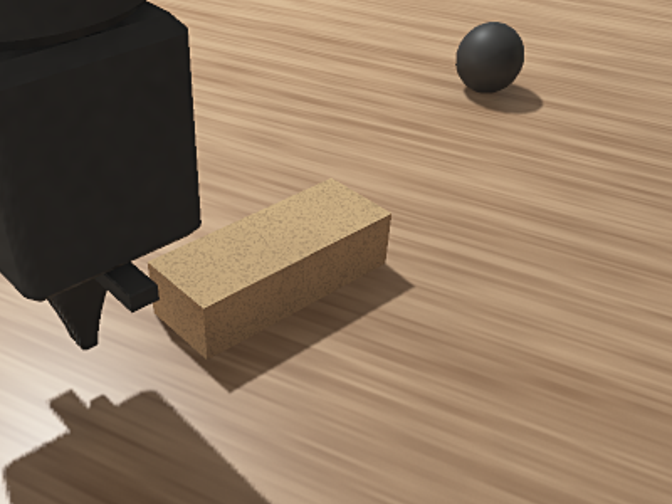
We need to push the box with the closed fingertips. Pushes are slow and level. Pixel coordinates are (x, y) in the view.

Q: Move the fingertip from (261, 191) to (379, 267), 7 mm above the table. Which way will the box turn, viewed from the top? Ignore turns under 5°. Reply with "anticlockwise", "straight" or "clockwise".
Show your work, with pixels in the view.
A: In the view, it goes mostly right.
The center of mass is at (273, 262). Projected to the push's height, it's at (273, 273).
The push's line passes above the center of mass.
Pushing right, above the center of mass, turns it clockwise.
Answer: clockwise
